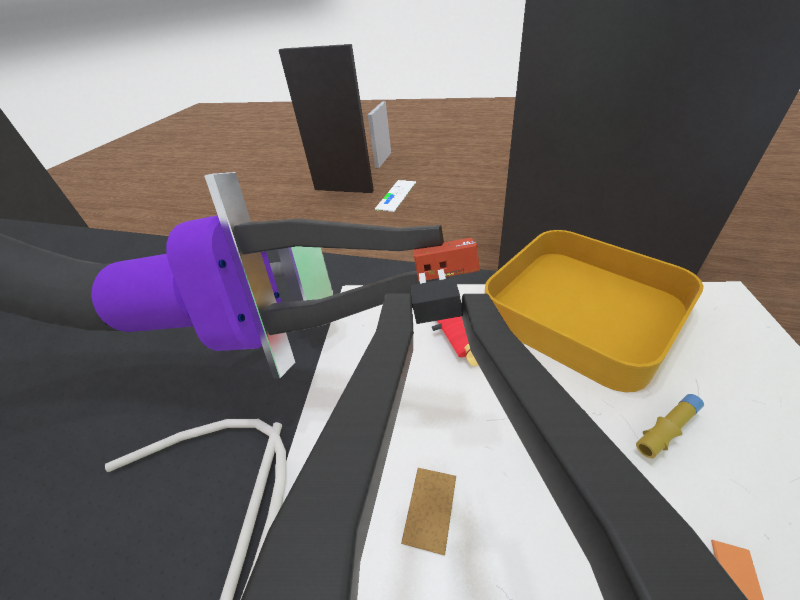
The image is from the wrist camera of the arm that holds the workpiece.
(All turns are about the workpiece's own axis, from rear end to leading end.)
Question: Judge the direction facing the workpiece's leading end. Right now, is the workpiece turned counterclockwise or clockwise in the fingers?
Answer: Clockwise

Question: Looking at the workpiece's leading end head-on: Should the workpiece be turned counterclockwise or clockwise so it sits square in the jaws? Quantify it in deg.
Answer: Counterclockwise, 12 degrees

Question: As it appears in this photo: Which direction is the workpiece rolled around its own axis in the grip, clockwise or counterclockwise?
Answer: Counterclockwise

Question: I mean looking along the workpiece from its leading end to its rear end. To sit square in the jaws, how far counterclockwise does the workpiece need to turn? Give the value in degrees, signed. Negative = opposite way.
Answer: 12
